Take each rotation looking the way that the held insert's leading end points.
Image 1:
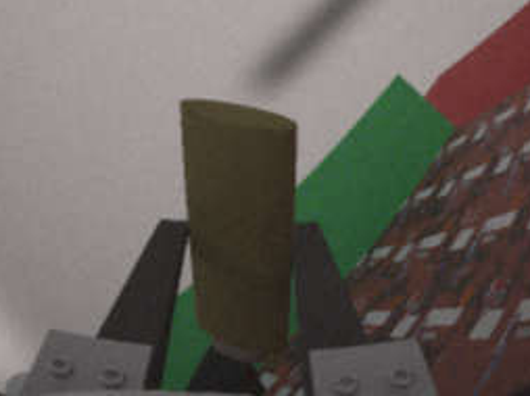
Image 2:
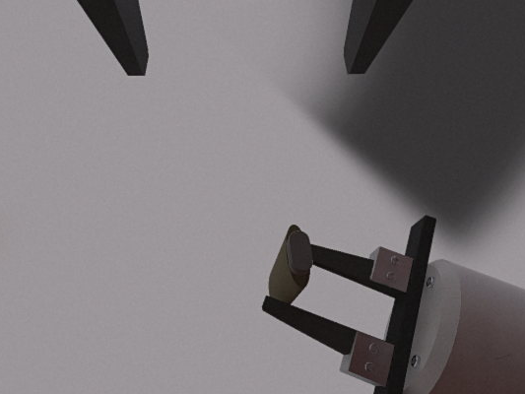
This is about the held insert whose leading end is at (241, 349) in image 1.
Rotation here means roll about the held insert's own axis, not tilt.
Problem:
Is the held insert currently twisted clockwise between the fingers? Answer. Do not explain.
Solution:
yes

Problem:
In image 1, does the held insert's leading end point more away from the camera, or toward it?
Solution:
away

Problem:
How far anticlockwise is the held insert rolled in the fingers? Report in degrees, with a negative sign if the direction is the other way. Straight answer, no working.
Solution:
-26
